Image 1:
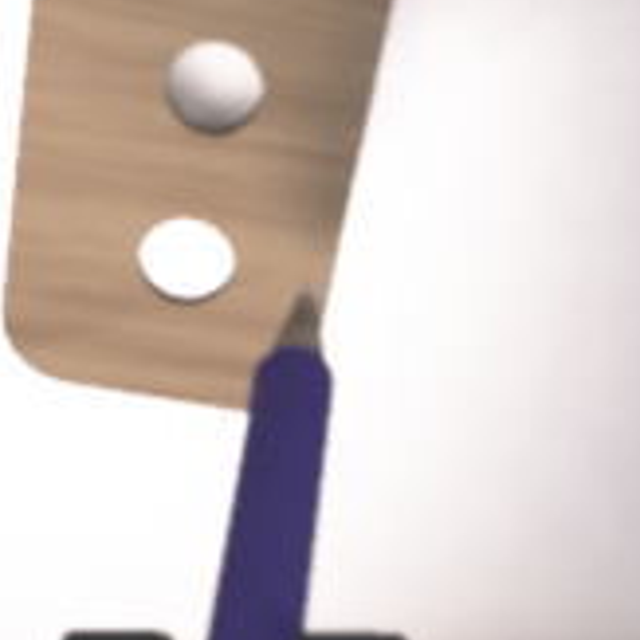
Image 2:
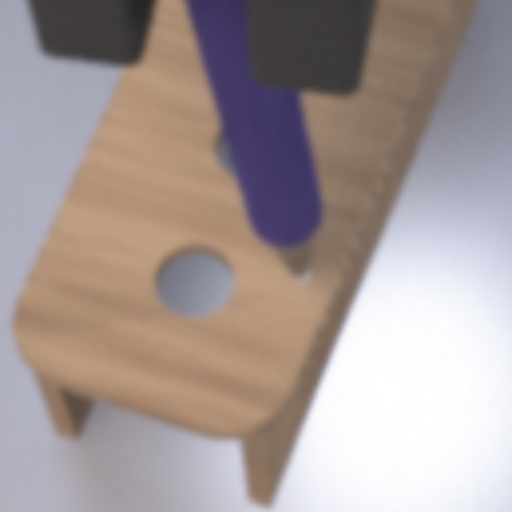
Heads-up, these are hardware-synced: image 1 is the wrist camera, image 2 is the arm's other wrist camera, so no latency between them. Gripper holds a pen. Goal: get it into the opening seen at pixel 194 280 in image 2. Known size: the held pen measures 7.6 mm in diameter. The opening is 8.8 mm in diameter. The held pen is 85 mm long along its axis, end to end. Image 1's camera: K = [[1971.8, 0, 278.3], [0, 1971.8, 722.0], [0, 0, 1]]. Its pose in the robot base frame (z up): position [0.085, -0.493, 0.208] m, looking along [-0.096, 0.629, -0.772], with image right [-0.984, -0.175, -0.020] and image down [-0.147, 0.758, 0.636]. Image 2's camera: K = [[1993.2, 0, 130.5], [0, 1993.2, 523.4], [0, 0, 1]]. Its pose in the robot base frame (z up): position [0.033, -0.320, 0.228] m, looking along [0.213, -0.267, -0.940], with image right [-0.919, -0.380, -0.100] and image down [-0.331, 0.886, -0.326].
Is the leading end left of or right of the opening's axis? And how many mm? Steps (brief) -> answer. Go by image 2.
Leading end at x=303, y=284, opening at x=194, y=280
Gap along the axis ≈ 3.2 mm
Pushed straight in, it lands at x=304, y=297
Its miss has a component of 107.7 px right
Scale that way ≈ 9.17 px/mm
Offset = 107.7 / 9.17 = 11.7 mm
=> right, 11.7 mm

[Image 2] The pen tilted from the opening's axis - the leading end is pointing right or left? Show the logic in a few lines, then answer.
Leading end at x=303, y=284
50 mm back along its center line: x=244, y=46
If it were straight, that would be at x=292, y=21
The difference has a component of 50.5 px left
At about 12.0 px/mm, that's 50.5 / 12.0 = 4.2 mm
Its rear end leans asin(4.2 / 50) = 5° that way, so its leading end points right
=> right

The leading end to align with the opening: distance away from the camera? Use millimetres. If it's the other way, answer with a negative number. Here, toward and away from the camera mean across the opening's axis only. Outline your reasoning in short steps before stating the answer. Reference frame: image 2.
Image 2: leading end at x=303, y=284, opening at x=194, y=280
Image 1: leading end at x=310, y=280, opening at x=186, y=264
Let g be the gap along the axis, d the offset away from image 2's camera, and s the offset to the right in image 2
s ≈ 11.7 mm
In image 2 it looks -2.3 mm out along the axis: 0.44 g + 0.89 d - 0.05 s = -2.3
In image 1 it looks -0.2 mm out along the axis: 0.45 g - 0.81 d - 0.37 s = -0.2
Solving: g = 3.0 mm, d = -3.4 mm
=> 3.4
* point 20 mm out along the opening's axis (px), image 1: x=173, y=365
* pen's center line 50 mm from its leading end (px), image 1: x=259, y=607
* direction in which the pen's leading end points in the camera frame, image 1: [0.09, -0.68, 0.73]
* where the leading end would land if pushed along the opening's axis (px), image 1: x=310, y=264

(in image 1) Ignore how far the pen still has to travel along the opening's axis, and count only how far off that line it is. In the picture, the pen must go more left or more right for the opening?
More left

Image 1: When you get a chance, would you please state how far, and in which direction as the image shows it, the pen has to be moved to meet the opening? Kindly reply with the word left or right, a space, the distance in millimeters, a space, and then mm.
left 12.2 mm
